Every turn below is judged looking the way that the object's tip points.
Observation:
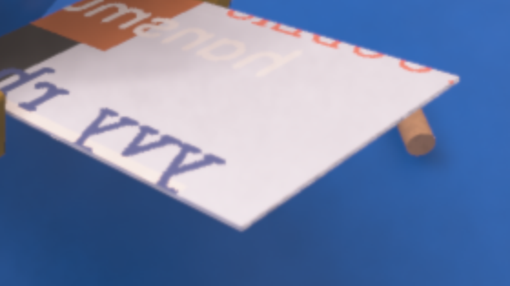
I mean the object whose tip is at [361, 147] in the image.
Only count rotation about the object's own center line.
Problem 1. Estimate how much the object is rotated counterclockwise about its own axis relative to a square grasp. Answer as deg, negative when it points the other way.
1.2
